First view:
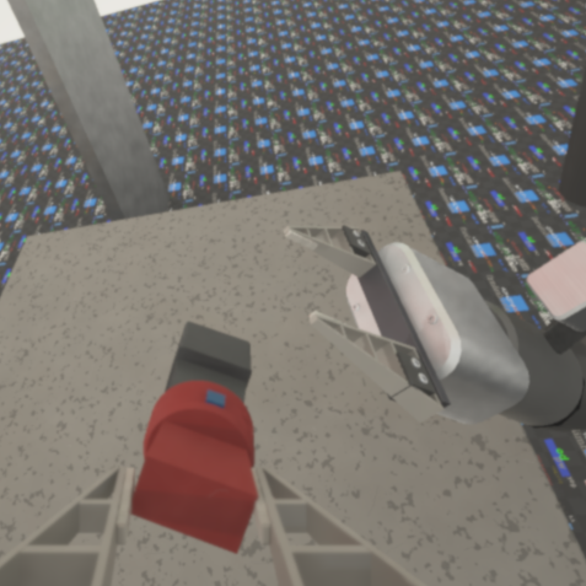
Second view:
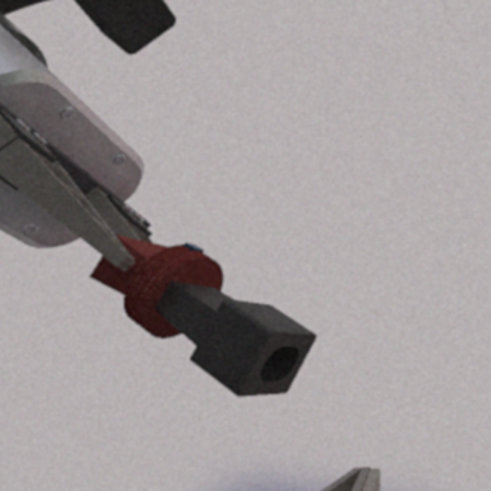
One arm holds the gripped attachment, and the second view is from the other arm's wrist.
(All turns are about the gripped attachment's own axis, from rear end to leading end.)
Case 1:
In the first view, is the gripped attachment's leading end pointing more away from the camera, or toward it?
Away

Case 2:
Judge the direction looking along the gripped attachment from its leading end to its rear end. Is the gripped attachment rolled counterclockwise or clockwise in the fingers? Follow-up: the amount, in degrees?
Counterclockwise, 17°

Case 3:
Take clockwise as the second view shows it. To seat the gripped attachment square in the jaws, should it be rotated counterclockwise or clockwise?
Clockwise
